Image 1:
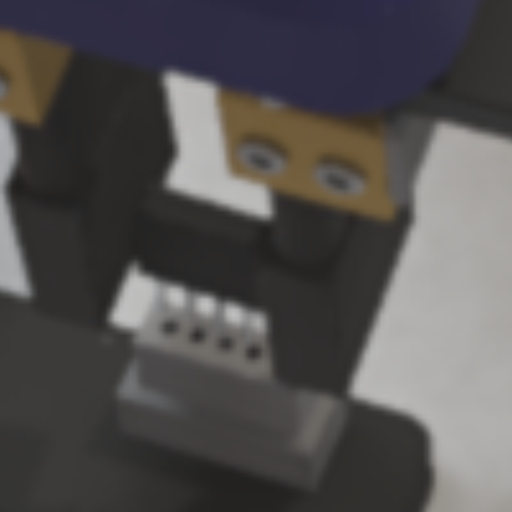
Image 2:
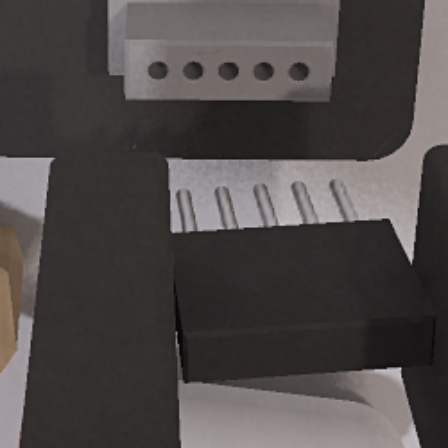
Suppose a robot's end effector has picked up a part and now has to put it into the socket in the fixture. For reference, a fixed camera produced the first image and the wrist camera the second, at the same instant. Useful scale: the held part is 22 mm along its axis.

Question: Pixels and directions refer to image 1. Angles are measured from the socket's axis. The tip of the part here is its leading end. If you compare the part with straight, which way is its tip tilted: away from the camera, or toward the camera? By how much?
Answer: Away from the camera, 2 degrees
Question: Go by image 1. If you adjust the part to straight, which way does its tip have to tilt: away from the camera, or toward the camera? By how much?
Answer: Toward the camera, 2 degrees
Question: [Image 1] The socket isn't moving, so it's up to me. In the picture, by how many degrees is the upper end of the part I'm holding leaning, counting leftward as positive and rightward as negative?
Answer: -4°
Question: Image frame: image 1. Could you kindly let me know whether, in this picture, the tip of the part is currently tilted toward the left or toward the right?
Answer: The tip is tilted toward the left.
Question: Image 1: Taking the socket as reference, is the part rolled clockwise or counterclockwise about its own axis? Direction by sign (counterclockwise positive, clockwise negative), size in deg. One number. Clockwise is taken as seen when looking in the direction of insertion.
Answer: 2
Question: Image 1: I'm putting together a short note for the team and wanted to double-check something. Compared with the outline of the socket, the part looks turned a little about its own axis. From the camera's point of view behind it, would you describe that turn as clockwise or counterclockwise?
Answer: Counterclockwise
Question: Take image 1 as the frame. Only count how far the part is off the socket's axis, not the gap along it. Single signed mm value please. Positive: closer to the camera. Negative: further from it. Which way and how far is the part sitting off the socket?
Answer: 6.1
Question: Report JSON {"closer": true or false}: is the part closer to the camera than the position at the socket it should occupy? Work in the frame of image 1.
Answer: {"closer": true}
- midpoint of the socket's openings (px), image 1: (225, 343)
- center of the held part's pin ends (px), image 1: (218, 327)
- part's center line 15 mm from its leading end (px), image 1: (222, 254)
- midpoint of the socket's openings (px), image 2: (228, 72)
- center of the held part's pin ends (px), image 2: (259, 190)
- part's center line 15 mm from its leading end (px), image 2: (292, 294)
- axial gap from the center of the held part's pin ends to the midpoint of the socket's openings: 1.23 cm
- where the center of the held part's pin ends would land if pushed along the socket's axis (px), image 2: (249, 122)
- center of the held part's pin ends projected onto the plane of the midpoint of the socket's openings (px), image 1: (224, 387)
